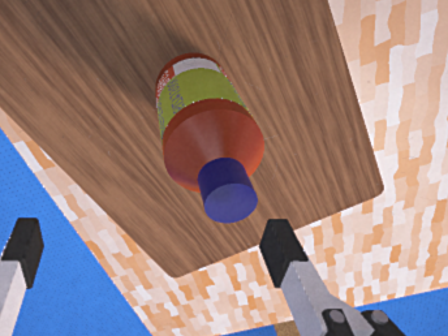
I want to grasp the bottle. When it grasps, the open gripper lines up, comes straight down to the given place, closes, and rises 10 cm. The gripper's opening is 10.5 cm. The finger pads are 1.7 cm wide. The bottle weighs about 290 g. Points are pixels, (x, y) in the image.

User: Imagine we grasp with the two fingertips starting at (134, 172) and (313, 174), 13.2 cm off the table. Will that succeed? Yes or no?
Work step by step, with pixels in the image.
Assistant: Way in: clear.
The fingers overlap it by 2.4 cm from their tips.
Width at the pads: 2.7 cm
Once gripped, the pads press on it head-on.
Weight: about 290 g
Center of mass: (202, 121), 0.2 cm horizontally from the middle of where it's gripped
The pads can hold that.
Answer: Yes
